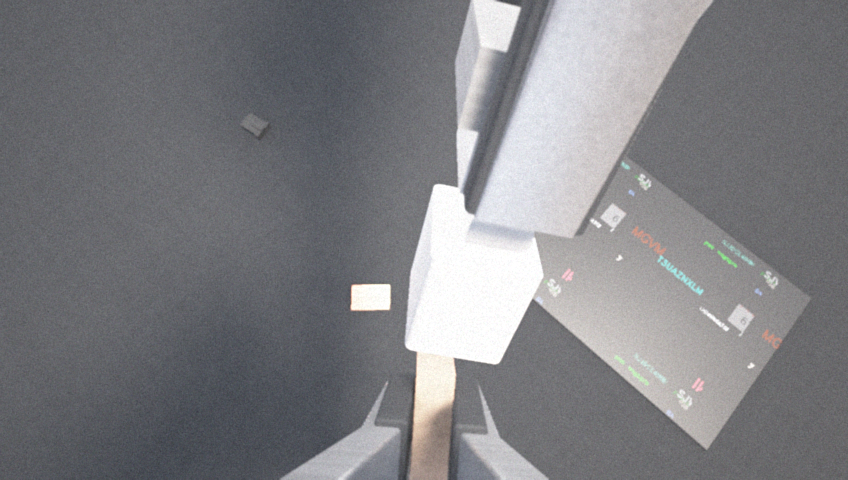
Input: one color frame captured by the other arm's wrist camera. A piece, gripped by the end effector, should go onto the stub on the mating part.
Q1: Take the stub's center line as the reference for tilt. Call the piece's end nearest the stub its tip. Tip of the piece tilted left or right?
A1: Left

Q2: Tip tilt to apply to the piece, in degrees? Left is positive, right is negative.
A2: -11°

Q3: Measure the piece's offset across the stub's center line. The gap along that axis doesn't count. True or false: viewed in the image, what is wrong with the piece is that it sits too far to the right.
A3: True

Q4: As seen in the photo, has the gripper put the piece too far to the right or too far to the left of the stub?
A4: It has put it too far to the right.

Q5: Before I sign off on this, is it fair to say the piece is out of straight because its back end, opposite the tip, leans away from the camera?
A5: No

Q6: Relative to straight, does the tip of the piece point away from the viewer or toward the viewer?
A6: away

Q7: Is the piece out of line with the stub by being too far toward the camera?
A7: Yes

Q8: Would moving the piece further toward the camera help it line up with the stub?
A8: No

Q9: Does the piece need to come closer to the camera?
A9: No.

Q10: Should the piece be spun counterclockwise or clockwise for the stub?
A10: Clockwise
